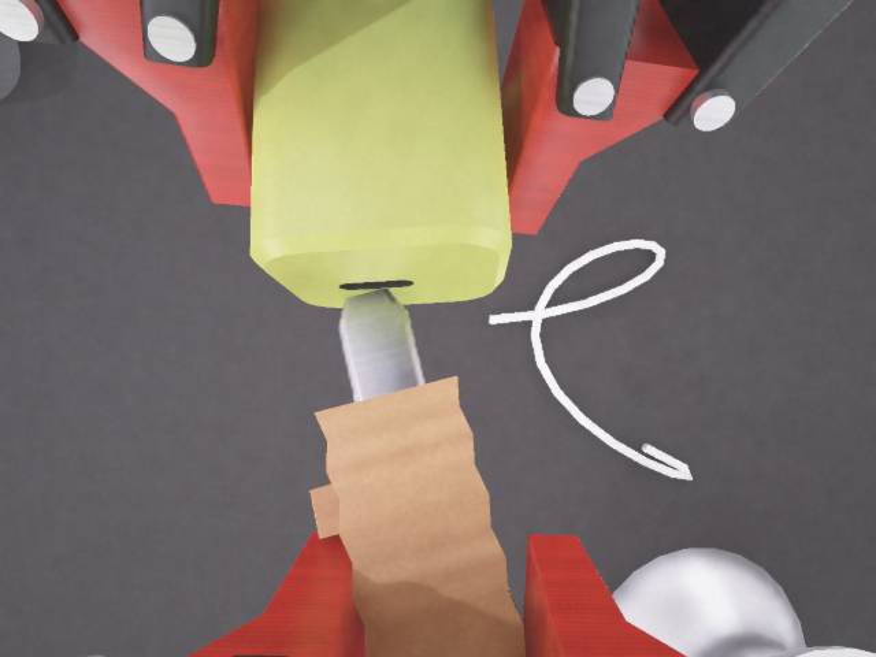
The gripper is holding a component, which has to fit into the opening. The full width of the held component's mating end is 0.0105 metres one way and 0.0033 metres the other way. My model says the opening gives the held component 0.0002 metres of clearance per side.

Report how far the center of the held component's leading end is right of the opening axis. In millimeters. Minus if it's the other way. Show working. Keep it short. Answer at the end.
Tip at (366, 294), opening at (376, 285)
Gap along the axis ≈ 0.8 mm
Pushed straight in, it lands at (366, 289)
Its miss has a component of 9.8 px left
Scale that way ≈ 7.0 px/mm
Offset = 9.8 / 7.0 = 1.4 mm
=> -1.4
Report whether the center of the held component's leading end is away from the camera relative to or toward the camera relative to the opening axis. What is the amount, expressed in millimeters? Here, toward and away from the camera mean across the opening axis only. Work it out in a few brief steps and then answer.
Tip at (366, 294), opening at (376, 285)
Gap along the axis ≈ 0.8 mm
Pushed straight in, it lands at (366, 289)
Its miss has a component of 4.2 px away from the camera
Scale that way ≈ 1.88 px/mm
Offset = 4.2 / 1.88 = 2.2 mm
=> away, 2.2 mm
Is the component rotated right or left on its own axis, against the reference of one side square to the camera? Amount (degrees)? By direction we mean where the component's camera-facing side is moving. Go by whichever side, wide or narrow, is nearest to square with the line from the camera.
left, 5 deg
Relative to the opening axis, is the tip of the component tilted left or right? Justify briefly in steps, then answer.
Tip at (366, 294)
30 mm back along its center line: (416, 504)
If it were straight, that would be at (371, 510)
The difference has a component of 44.7 px right
At about 7.48 px/mm, that's 44.7 / 7.48 = 6.0 mm
Its rear end leans asin(6.0 / 30) = 12° that way, so its tip points left
=> left
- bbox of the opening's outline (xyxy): [338, 280, 414, 290]
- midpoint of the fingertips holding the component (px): (443, 603)
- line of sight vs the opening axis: 74 deg
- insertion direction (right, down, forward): [-0.05, -0.98, 0.19]
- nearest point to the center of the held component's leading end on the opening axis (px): (376, 290)
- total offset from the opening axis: 2.6 mm
